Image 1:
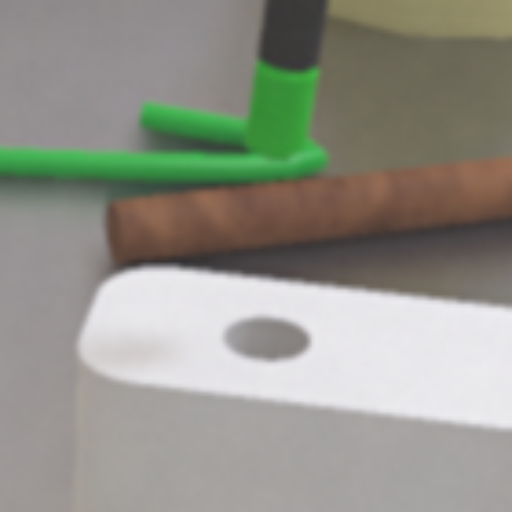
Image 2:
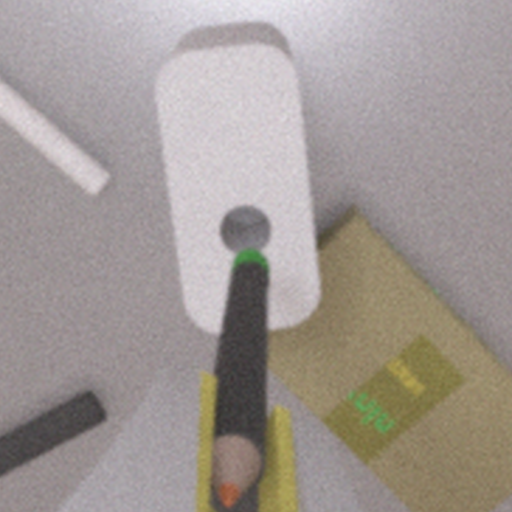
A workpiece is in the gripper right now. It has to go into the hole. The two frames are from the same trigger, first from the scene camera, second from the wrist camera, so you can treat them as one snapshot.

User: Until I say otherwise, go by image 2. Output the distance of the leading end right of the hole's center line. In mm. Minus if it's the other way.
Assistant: 1.1

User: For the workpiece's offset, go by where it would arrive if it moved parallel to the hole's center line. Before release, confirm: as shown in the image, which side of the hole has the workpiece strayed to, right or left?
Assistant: Right

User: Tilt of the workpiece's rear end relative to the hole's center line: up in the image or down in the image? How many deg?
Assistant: 5° up

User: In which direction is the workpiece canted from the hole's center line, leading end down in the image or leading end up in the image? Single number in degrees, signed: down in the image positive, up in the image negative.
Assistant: 5

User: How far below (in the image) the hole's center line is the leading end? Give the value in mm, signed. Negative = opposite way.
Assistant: 0.5
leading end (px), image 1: (273, 150)
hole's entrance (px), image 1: (266, 338)
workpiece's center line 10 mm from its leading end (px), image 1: (286, 67)
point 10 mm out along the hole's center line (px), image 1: (272, 262)
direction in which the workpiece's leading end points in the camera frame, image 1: [-0.12, 0.76, 0.64]
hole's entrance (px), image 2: (245, 230)
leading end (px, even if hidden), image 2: (250, 266)
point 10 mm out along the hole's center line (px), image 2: (245, 243)
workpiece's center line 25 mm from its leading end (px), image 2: (247, 297)
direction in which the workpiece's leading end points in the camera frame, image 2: [0.02, -0.19, 0.98]
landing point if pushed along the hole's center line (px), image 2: (251, 233)
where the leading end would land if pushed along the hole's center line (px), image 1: (260, 342)

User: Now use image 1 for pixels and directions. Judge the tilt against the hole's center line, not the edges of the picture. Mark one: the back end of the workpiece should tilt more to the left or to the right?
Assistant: left

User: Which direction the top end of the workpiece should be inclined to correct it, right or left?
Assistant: It should be inclined to the left.
